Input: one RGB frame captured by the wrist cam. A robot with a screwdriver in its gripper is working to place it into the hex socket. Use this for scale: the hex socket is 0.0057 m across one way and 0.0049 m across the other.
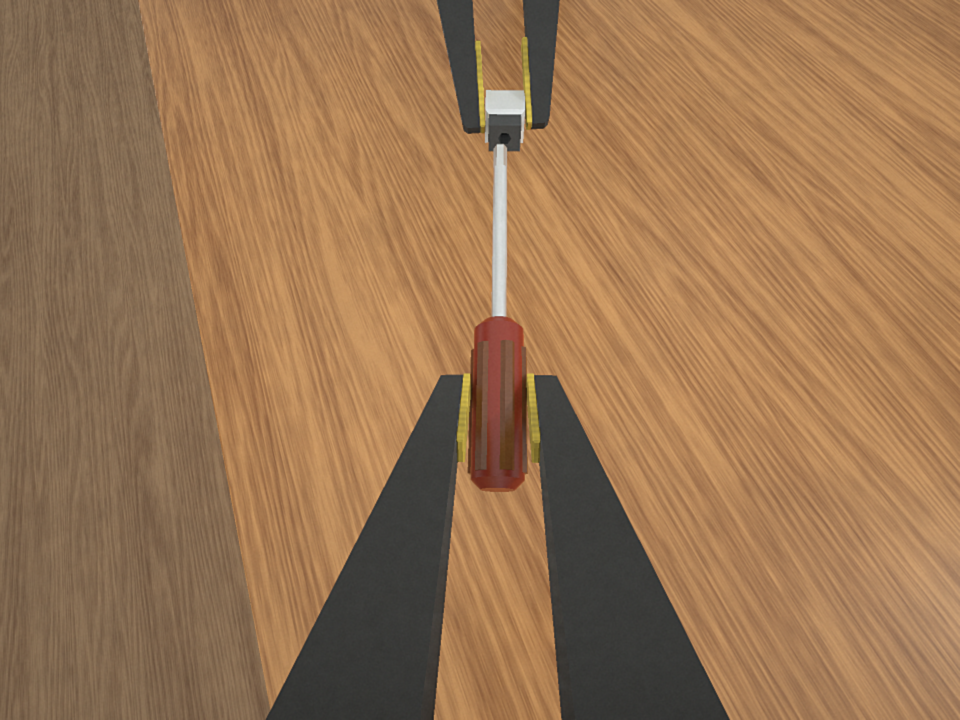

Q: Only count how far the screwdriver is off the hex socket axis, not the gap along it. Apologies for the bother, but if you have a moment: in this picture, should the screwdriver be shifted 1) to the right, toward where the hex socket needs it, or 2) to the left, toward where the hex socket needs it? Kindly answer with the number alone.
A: 1
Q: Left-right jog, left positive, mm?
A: -1.6 mm
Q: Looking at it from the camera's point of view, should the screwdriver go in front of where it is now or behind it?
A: behind
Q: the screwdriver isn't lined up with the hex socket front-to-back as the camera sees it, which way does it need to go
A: back, away from the camera
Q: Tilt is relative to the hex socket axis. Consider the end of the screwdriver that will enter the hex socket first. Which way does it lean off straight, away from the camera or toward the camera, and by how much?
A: Toward the camera, 14.4°
